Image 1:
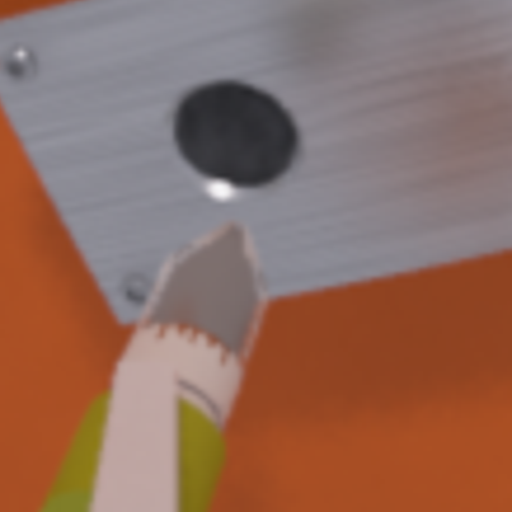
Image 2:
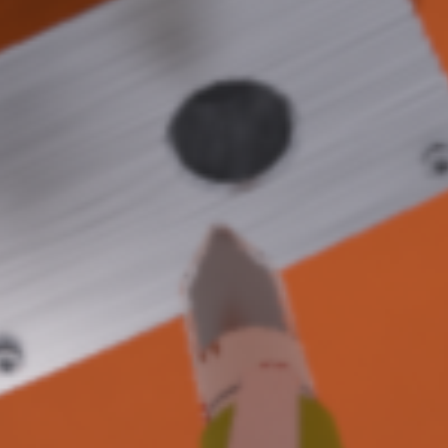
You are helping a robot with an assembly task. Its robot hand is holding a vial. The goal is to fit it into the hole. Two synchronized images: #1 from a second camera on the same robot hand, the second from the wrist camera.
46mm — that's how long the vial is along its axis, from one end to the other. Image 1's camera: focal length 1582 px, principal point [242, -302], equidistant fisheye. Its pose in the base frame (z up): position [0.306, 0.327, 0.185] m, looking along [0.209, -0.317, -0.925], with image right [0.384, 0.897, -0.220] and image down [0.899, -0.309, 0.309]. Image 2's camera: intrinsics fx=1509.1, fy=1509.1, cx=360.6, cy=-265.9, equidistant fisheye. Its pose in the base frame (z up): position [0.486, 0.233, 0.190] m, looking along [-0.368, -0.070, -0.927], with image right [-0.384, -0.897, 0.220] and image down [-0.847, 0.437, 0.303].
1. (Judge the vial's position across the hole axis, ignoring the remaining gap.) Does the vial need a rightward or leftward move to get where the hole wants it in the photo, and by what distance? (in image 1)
Leftward, 4 mm

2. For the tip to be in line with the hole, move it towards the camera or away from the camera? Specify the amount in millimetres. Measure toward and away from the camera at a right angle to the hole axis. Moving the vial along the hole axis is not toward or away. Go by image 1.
Away, 2 mm
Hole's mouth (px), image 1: [232, 141]
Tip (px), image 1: [236, 230]
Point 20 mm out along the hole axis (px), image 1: [189, 245]
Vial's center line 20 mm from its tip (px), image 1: [189, 351]
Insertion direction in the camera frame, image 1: [0.22, -0.31, 0.93]
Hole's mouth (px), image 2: [233, 137]
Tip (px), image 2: [218, 232]
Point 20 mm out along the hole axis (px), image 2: [261, 236]
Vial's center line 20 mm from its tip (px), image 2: [246, 352]
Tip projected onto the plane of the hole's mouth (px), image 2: [197, 147]
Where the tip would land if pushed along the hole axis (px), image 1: [270, 140]
